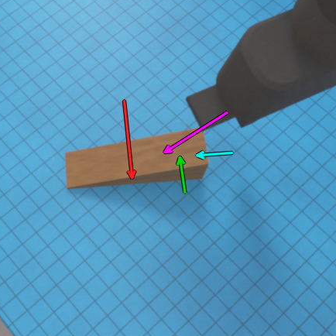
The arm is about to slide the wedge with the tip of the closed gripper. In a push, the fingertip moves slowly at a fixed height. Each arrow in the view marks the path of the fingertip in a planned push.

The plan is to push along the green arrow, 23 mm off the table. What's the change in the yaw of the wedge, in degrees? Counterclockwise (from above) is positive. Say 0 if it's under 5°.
15
